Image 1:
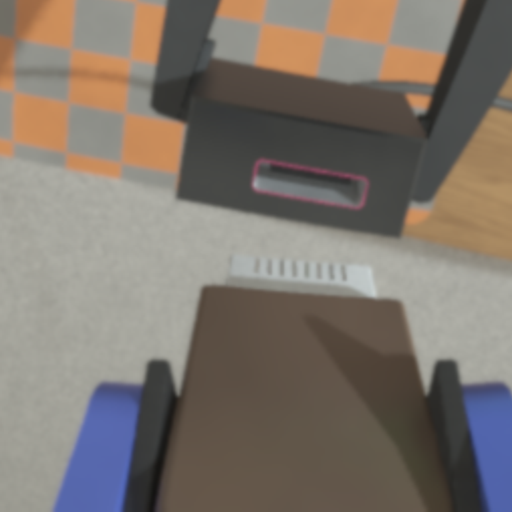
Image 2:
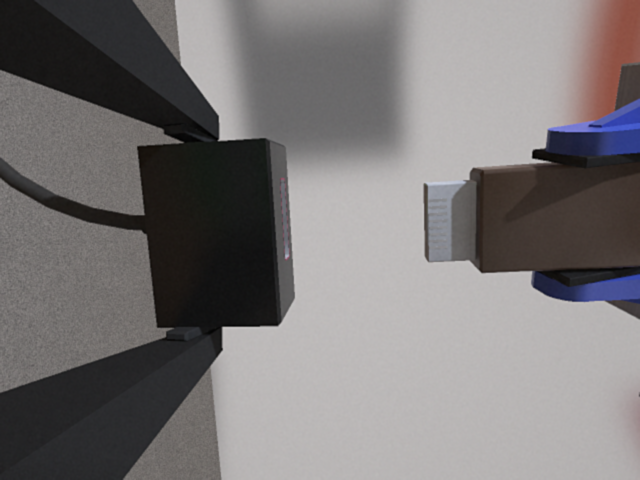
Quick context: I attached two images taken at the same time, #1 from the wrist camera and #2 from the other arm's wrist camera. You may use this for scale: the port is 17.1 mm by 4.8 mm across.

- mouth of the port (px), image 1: [310, 184]
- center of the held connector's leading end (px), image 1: [298, 274]
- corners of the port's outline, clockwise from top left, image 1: [258, 160], [367, 179], [360, 207], [253, 188]
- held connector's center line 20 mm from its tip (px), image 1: [300, 382]
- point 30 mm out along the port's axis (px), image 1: [312, 284]
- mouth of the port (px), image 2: [284, 219]
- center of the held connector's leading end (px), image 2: [425, 222]
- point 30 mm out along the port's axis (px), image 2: [425, 213]
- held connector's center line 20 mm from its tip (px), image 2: [525, 217]
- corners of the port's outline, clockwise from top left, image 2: [280, 179], [284, 179], [289, 255], [285, 259]
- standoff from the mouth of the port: 29.9 mm
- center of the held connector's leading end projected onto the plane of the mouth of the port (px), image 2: [284, 228]
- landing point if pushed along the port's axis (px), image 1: [299, 177]
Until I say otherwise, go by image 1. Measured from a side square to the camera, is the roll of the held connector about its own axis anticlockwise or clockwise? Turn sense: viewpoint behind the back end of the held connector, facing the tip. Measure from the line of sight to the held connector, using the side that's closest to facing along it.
clockwise
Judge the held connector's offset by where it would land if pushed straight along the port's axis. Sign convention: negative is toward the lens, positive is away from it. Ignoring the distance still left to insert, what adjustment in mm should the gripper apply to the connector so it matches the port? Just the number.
1.3
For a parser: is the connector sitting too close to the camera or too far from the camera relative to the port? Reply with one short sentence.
It is too close to the camera.
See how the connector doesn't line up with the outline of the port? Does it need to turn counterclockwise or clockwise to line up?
clockwise
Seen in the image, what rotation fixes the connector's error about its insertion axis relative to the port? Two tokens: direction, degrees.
clockwise 5
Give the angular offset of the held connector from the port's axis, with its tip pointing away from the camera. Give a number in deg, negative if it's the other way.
-1
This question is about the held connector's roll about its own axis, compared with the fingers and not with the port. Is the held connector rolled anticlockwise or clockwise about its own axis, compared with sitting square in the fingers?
clockwise
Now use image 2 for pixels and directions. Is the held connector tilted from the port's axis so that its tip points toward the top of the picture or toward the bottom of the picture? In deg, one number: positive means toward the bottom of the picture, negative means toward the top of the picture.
1
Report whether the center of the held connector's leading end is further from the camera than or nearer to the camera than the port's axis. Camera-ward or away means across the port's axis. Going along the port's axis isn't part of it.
nearer
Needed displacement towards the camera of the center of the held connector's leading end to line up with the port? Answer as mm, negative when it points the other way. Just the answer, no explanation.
-0.7
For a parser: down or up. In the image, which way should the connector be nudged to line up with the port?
up
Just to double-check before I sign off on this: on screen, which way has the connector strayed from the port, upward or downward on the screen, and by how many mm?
Downward, 1.9 mm
